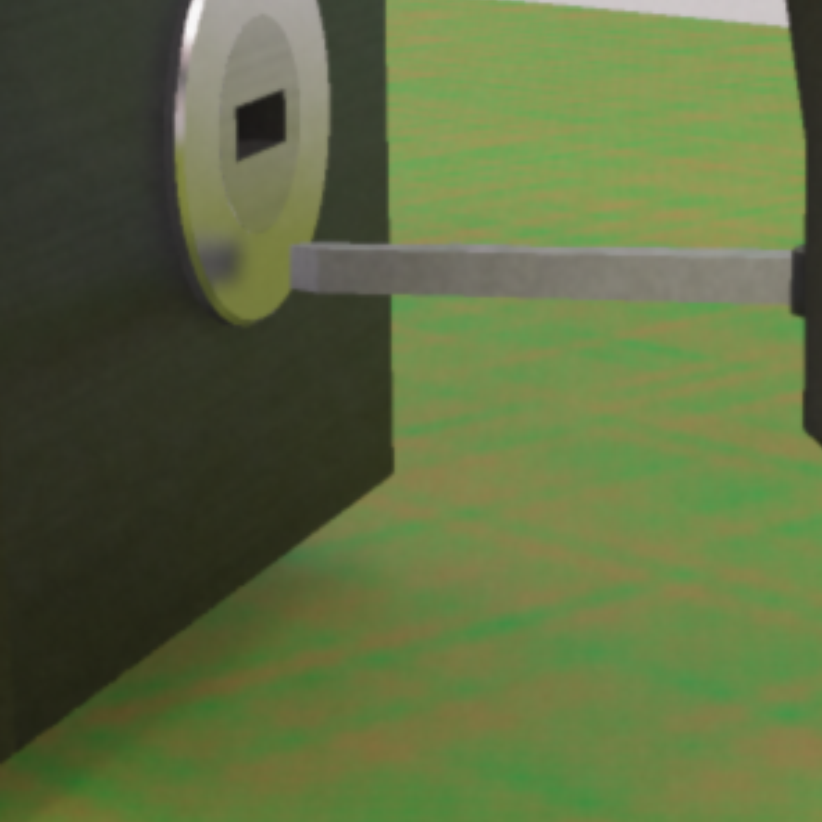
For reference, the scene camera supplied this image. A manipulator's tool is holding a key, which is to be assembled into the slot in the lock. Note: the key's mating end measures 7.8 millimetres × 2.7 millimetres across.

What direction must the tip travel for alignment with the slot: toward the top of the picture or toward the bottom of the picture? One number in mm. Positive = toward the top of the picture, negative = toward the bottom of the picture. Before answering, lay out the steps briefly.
Tip at (296, 265), slot at (260, 124)
Gap along the axis ≈ 2.1 mm
Pushed straight in, it lands at (265, 264)
Its miss has a component of 139.1 px toward the bottom of the picture
Scale that way ≈ 15.81 px/mm
Offset = 139.1 / 15.81 = 8.8 mm
Answer: 8.8

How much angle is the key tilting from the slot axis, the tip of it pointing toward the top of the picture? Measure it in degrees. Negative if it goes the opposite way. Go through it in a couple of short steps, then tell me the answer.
Tip at (296, 265)
30 mm back along its center line: (762, 275)
If it were straight, that would be at (764, 287)
The difference has a component of 11.6 px toward the top of the picture
At about 16.73 px/mm, that's 11.6 / 16.73 = 0.7 mm
Its rear end leans asin(0.7 / 30) = 1° that way, so its tip points toward the bottom of the picture
Answer: -1

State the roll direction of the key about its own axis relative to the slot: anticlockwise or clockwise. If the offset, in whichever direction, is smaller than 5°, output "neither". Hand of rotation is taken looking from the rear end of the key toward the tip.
clockwise

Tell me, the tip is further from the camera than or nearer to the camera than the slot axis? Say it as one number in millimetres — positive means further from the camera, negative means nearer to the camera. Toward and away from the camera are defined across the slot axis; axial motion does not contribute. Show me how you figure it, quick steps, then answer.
Tip at (296, 265), slot at (260, 124)
Gap along the axis ≈ 2.1 mm
Pushed straight in, it lands at (265, 264)
Its miss has a component of 10.2 px further from the camera
Scale that way ≈ 5.79 px/mm
Offset = 10.2 / 5.79 = 1.8 mm
Answer: 1.8

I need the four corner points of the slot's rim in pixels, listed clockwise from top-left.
(234, 107), (284, 88), (285, 141), (235, 162)

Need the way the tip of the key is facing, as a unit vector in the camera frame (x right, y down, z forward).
[-0.91, -0.04, 0.40]

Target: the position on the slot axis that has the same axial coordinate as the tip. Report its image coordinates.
(292, 125)

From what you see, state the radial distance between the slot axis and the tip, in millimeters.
9.0 mm
